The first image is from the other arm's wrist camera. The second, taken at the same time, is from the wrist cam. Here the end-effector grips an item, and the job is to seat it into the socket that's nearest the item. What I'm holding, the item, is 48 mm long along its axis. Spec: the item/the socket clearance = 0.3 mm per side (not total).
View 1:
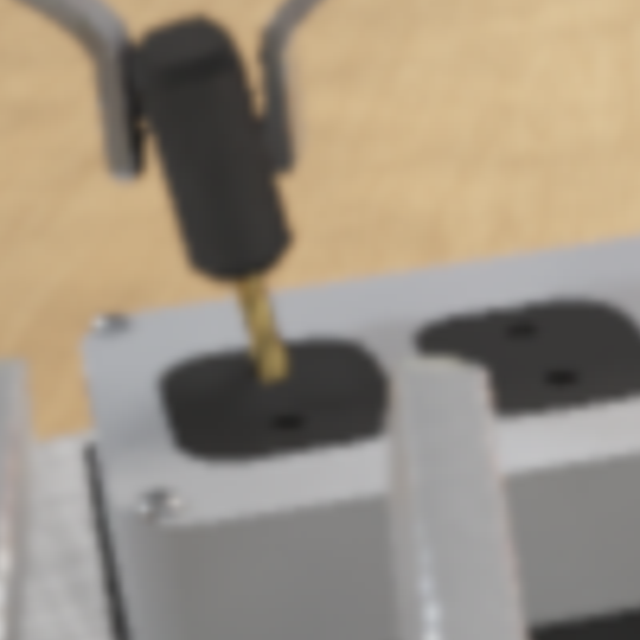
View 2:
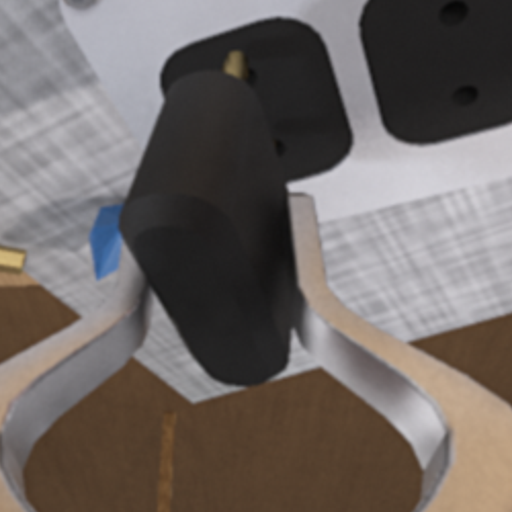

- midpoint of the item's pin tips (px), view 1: [268, 355]
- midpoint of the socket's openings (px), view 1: [277, 395]
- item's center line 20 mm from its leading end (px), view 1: [232, 226]
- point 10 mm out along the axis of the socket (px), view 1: [269, 330]
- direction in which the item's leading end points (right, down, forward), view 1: [0.27, 0.92, 0.28]
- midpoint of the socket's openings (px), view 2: [260, 115]
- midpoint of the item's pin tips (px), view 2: [251, 102]
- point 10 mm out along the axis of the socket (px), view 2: [262, 148]
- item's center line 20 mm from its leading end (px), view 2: [237, 173]
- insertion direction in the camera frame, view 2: [0.01, -0.67, 0.74]
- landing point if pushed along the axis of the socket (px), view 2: [251, 91]
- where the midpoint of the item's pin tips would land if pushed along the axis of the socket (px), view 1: [271, 379]

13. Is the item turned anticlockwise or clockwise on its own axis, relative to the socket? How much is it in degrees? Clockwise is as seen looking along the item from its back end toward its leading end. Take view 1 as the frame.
clockwise, 3°

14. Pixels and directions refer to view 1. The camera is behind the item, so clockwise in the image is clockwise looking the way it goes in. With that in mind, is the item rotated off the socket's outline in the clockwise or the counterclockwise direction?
It's rotated off in the clockwise direction.

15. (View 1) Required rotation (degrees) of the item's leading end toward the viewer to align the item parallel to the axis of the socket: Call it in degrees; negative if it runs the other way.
-3

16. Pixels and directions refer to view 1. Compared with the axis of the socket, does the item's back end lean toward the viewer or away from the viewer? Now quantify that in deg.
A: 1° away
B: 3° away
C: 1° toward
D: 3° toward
B

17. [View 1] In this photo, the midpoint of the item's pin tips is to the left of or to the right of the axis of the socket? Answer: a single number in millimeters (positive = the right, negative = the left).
-0.6

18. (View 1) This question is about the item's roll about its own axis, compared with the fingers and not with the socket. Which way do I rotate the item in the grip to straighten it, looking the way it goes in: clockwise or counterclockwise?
clockwise

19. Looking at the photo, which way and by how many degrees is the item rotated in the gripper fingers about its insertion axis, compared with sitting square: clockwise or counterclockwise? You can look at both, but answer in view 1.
counterclockwise, 18°

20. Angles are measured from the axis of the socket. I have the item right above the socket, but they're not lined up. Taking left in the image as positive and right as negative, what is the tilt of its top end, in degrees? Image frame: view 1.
9°

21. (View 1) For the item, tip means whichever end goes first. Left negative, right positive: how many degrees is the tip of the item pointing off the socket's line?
9°

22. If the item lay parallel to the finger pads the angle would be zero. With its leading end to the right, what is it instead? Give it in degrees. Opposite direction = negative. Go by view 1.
10

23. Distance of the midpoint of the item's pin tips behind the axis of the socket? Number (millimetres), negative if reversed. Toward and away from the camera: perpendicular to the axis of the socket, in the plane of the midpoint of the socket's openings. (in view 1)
6.3

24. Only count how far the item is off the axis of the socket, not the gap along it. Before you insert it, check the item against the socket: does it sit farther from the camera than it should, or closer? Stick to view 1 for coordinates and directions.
Farther

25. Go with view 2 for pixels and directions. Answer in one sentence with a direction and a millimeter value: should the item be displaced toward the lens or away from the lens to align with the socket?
It should be displaced 6.1 mm away from the lens.

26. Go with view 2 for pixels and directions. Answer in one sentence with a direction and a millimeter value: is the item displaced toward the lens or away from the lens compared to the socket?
It is displaced 6.1 mm toward the lens.
